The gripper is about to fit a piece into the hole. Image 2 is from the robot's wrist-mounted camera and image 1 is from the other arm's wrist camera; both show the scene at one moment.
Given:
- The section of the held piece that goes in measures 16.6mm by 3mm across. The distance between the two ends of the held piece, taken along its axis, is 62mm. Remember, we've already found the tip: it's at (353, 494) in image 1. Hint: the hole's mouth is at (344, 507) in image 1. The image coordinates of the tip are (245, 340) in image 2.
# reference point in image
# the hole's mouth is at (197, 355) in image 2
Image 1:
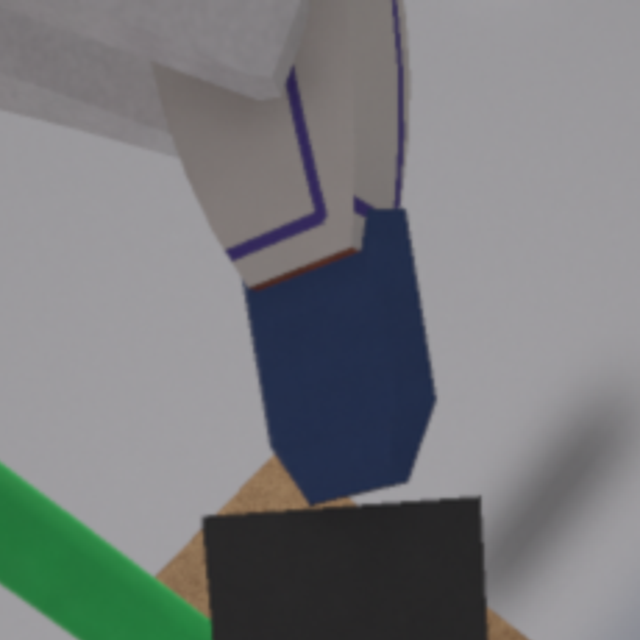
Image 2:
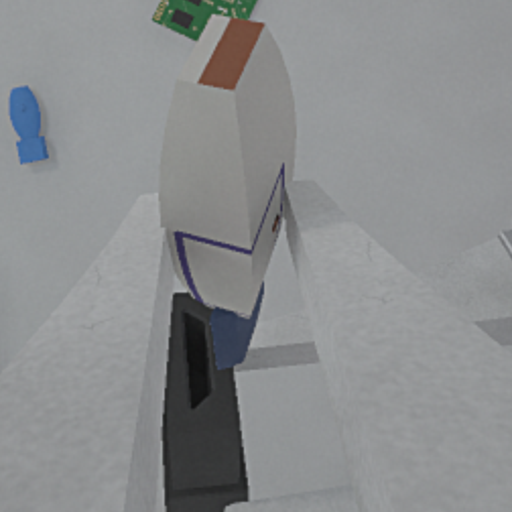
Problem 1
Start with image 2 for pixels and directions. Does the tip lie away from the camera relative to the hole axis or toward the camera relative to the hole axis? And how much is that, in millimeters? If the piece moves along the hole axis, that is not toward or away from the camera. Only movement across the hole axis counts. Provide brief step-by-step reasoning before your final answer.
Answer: Image 2: tip at (245, 340), hole at (197, 355)
Image 1: tip at (353, 494), hole at (344, 507)
Let g be the gap along the axis, d the offset away from image 2's camera, and s the offset to the right in image 2
s ≈ 7.6 mm
In image 2 it looks 1.9 mm out along the axis: 0.52 g + 0.86 d - 0.05 s = 1.9
In image 1 it looks 1.0 mm out along the axis: 1.0 g + 0.01 d + 0.03 s = 1.0
Solving: g = 0.8 mm, d = 2.2 mm
Answer: away, 2.2 mm
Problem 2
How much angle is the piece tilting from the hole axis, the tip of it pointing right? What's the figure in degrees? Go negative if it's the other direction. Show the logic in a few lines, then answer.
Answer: Tip at (245, 340)
50 mm back along its center line: (228, 131)
If it were straight, that would be at (255, 97)
The difference has a component of 27.1 px left
At about 8.92 px/mm, that's 27.1 / 8.92 = 3.0 mm
Its tail end leans asin(3.0 / 50) = 3° that way, so its tip points right
Answer: 3
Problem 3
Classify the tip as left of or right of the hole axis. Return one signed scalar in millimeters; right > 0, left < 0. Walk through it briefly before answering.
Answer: Tip at (245, 340), hole at (197, 355)
Gap along the axis ≈ 0.8 mm
Pushed straight in, it lands at (245, 342)
Its miss has a component of 47.4 px right
Scale that way ≈ 6.25 px/mm
Offset = 47.4 / 6.25 = 7.6 mm
Answer: 7.6
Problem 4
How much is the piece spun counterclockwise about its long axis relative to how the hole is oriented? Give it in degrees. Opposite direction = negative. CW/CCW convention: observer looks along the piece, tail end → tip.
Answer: -25
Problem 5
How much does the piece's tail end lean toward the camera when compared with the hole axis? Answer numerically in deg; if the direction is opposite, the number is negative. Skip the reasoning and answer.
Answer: 6
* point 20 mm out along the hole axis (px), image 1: (329, 281)
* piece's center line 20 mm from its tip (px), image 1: (313, 255)
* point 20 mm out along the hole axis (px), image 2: (194, 278)
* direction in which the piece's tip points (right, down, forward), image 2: [0.06, 0.68, 0.73]
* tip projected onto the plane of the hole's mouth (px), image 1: (353, 503)
